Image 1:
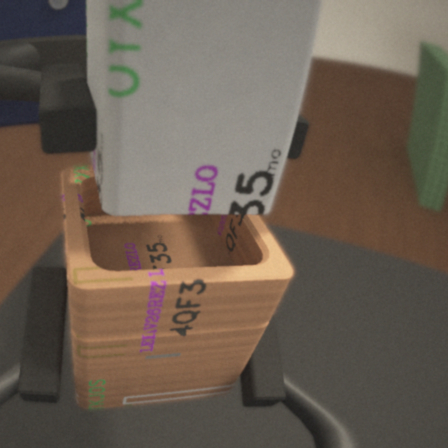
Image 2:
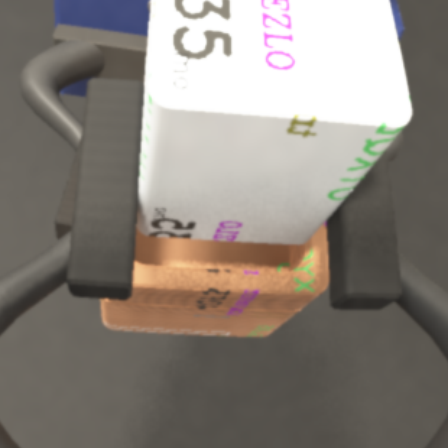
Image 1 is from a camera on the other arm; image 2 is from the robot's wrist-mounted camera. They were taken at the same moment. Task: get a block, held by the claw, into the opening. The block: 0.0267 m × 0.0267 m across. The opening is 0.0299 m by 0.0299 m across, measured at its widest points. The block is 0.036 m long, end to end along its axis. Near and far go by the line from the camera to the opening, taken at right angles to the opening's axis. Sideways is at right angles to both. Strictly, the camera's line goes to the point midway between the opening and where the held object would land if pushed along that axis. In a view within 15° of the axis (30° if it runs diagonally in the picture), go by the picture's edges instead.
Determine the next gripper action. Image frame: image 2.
It's lined up and straight, so slide it straight in.
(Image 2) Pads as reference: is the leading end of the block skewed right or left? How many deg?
0.0 degrees
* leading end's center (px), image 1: (171, 171)
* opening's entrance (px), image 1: (166, 209)
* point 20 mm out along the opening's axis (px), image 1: (179, 106)
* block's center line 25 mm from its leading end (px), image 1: (187, 26)
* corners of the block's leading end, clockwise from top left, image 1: (87, 141), (216, 142), (273, 216), (103, 217)
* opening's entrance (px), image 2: (217, 181)
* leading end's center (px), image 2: (225, 160)
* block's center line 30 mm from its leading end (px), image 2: (267, 43)
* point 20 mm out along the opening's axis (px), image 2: (239, 122)
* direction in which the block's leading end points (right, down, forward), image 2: [-0.03, 0.43, 0.90]
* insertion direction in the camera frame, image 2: [-0.03, 0.43, 0.90]
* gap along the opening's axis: 8.0 mm
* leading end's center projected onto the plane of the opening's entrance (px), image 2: (217, 181)
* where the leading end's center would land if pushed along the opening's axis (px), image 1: (166, 209)
